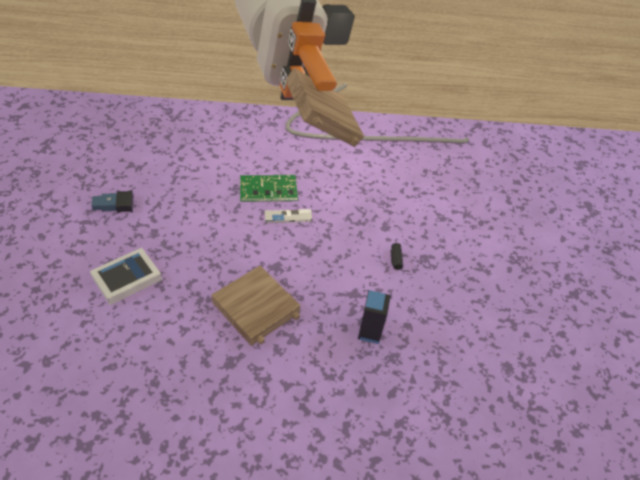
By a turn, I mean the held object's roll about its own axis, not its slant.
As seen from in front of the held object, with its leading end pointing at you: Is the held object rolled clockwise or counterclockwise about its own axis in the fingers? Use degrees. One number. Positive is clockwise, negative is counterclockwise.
+26.4
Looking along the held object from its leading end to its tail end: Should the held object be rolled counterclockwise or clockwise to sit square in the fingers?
Counterclockwise
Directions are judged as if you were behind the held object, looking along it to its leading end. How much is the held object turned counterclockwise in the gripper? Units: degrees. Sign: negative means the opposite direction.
+26.4
